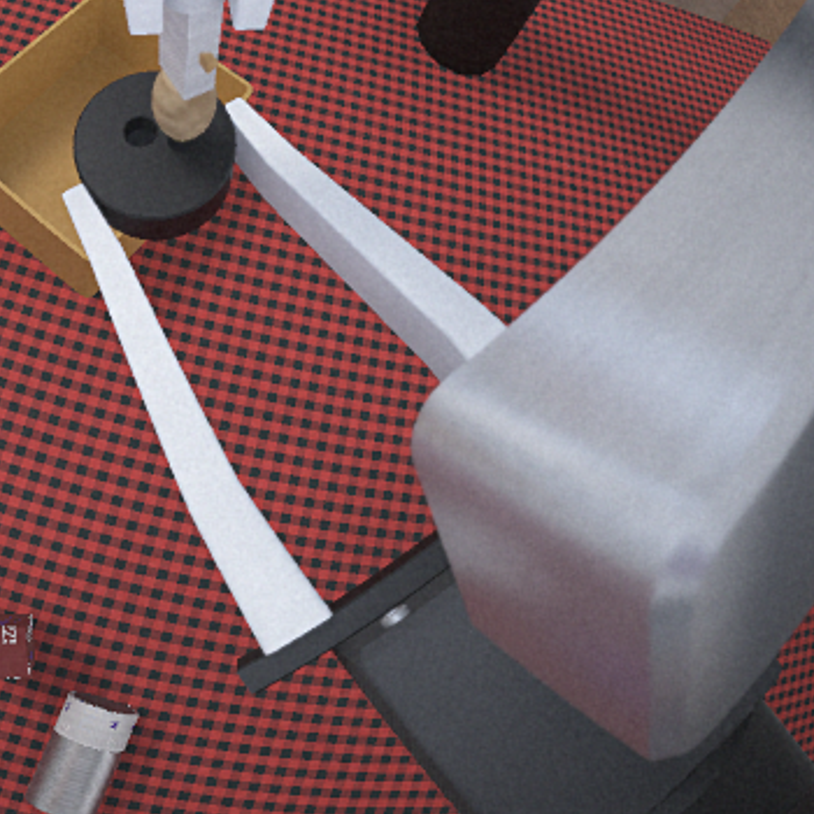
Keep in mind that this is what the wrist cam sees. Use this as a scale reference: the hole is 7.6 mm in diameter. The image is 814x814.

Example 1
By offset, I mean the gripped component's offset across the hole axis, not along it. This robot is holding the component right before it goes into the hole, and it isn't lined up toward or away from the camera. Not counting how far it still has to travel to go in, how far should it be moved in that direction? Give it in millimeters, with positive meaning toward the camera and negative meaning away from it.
-3.3 mm
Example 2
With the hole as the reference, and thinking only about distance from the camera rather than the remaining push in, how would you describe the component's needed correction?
Further from the camera
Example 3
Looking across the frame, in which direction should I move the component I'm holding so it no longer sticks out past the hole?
To the left.
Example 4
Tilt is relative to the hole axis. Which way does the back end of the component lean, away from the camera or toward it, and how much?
Away from the camera, 10 degrees.
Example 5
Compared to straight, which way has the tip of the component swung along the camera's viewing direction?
Toward the camera
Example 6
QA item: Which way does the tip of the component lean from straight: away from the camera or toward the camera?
The tip leans 10° toward the camera.
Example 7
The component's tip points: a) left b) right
a
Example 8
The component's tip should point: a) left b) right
b
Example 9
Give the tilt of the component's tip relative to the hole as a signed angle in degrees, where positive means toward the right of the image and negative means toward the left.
-3°
